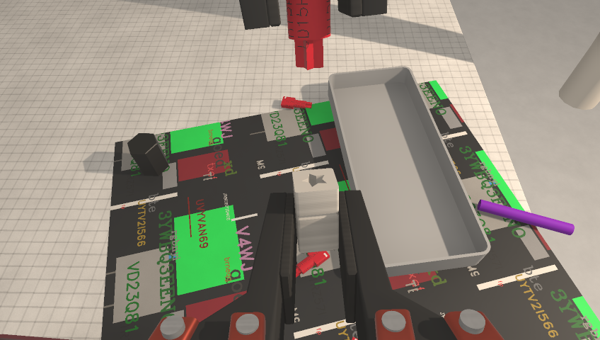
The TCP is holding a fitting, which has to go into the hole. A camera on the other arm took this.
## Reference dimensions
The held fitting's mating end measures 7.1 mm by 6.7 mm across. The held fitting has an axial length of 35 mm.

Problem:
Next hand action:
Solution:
Tilt the fitting's back end 2° farther from the camera, pivoting on its tip. Then guide it straight in.

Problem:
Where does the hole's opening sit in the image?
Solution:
(314, 179)

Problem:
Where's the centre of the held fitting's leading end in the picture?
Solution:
(310, 66)

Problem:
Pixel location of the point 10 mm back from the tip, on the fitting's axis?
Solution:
(309, 24)

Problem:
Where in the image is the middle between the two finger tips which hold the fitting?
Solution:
(312, 18)

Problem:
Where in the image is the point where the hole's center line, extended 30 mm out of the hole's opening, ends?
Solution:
(311, 80)

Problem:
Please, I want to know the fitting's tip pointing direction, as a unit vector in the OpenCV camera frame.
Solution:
[0.05, 0.85, 0.53]

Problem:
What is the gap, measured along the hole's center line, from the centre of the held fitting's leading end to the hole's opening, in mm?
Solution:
34 mm

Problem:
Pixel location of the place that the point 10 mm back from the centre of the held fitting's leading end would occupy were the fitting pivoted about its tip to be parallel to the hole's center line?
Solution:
(309, 24)

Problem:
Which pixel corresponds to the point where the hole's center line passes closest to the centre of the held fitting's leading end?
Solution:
(310, 66)

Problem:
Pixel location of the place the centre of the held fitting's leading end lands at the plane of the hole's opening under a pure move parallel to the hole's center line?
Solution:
(314, 179)
